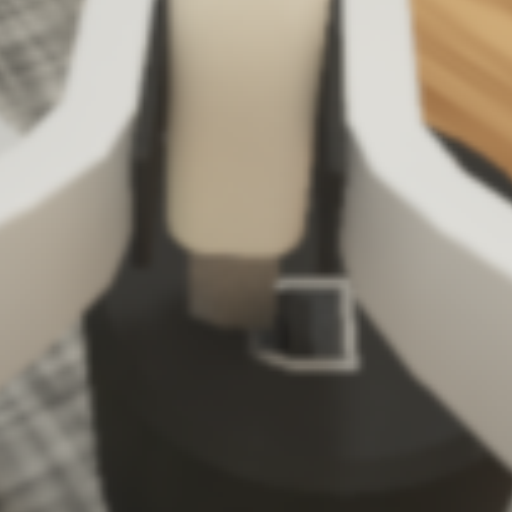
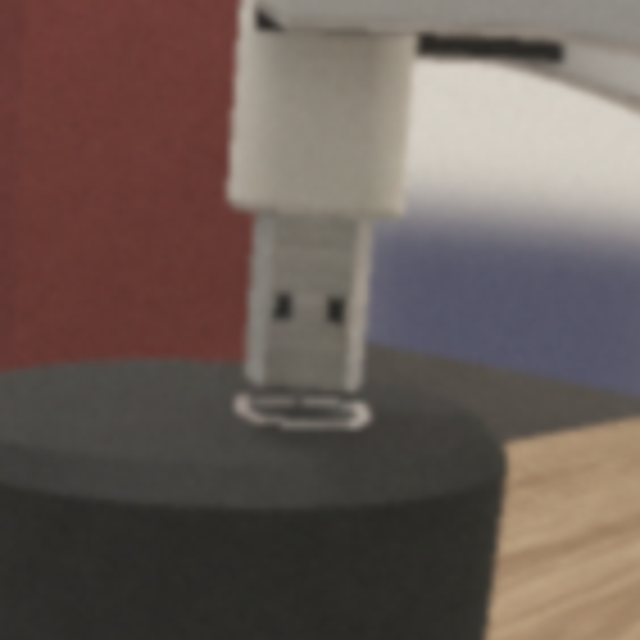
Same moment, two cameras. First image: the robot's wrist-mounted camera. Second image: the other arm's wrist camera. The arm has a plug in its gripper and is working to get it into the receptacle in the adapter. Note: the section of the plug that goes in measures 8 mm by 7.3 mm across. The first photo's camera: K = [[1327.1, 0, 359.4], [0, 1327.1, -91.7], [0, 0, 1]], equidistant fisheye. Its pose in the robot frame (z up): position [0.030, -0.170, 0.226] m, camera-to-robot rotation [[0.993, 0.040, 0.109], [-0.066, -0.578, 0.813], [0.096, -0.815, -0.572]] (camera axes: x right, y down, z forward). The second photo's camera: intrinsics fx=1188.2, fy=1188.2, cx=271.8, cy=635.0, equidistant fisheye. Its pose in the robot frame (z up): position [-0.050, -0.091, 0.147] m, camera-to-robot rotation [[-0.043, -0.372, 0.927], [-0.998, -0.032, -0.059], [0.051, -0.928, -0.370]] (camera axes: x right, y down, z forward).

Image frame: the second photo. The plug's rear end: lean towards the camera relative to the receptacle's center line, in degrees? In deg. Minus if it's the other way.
0

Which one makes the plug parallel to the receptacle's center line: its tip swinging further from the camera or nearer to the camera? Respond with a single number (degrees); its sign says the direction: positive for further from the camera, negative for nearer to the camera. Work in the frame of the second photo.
0

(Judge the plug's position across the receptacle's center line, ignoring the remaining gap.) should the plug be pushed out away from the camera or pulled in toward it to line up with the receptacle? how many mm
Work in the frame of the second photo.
pushed out away from the camera, 6.2 mm

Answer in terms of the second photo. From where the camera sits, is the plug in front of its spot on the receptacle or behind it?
in front
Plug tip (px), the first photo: (232, 292)
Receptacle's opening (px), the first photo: (300, 322)
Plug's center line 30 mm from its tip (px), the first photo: (246, 38)
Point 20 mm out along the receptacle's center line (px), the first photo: (317, 171)
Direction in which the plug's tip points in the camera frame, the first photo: [-0.10, 0.81, 0.58]
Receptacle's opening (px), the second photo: (303, 412)
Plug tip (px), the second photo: (302, 382)
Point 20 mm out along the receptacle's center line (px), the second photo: (320, 149)
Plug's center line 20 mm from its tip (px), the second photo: (322, 99)
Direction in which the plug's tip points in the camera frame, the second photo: [-0.07, 0.93, 0.37]
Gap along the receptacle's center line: 3.3 mm
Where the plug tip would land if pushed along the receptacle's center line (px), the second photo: (298, 428)
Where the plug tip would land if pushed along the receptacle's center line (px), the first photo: (231, 315)

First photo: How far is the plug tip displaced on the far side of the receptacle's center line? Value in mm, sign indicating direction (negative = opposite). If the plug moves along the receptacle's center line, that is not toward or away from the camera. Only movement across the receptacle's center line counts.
+0.2

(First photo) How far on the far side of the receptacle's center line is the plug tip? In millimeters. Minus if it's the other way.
+0.2
